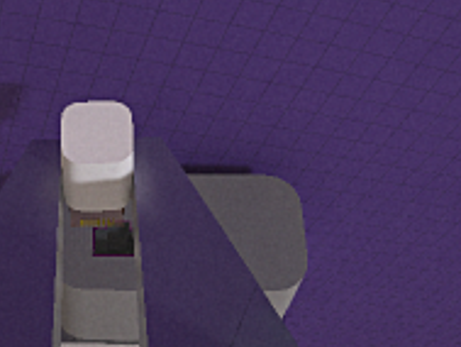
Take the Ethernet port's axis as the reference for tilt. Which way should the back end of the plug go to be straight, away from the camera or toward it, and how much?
Away from the camera, 4 degrees.
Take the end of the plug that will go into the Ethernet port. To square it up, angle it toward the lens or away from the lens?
Toward the lens
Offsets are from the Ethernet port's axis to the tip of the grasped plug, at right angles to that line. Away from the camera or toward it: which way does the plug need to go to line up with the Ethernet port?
away
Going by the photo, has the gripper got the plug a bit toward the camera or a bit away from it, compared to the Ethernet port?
A bit toward the camera, 5.4 mm.
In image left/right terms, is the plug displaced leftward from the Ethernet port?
Yes
